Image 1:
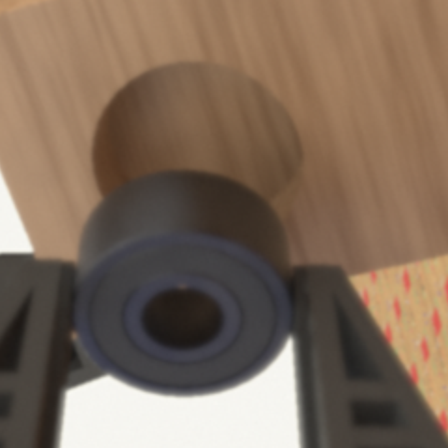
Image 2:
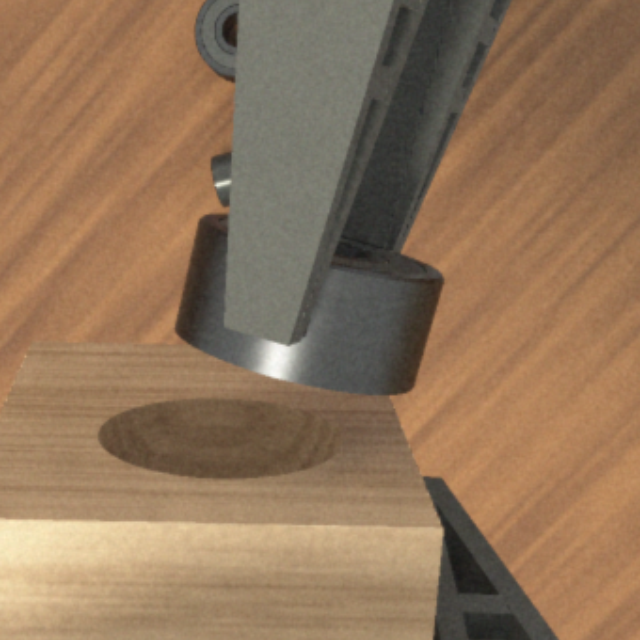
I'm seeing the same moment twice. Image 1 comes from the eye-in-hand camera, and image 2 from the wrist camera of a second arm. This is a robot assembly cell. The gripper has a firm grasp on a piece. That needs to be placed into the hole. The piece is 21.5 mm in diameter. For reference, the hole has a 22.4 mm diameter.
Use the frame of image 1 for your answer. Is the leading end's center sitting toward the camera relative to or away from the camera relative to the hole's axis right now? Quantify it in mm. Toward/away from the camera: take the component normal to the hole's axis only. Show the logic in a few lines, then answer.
Image 1: leading end at [183, 256], hole at [196, 163]
Image 2: leading end at [294, 355], hole at [220, 435]
Let g be the gap along the axis, d the offset away from image 1's camera, and s the offset to the right in image 1
s ≈ 1.4 mm
In image 1 it looks 9.4 mm out along the axis: 0.42 g + 0.91 d - 0.01 s = 9.4
In image 2 it looks 7.1 mm out along the axis: 0.95 g - 0.17 d + 0.28 s = 7.1
Solving: g = 8.2 mm, d = 6.5 mm
Final answer: Away, 6.5 mm
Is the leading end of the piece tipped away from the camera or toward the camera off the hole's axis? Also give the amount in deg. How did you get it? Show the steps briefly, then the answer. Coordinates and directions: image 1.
Leading end at [183, 256]
10 mm back along its center line: [182, 321]
If it were straight, that would be at [170, 305]
The difference has a component of 12.6 px away from the camera
At about 8.93 px/mm, that's 12.6 / 8.93 = 1.4 mm
Its rear end leans asin(1.4 / 10) = 8° that way, so its leading end points toward the camera
Final answer: Toward, 8°
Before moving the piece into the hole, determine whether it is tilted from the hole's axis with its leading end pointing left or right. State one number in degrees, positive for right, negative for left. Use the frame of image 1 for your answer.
-9
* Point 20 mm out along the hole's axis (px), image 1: [169, 252]
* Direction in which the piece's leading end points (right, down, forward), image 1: [0.03, -0.64, 0.77]
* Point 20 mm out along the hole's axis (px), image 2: [225, 214]
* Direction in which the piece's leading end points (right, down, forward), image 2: [-0.22, 0.92, 0.33]
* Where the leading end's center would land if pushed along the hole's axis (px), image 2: [290, 445]
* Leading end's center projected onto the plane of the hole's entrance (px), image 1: [194, 220]
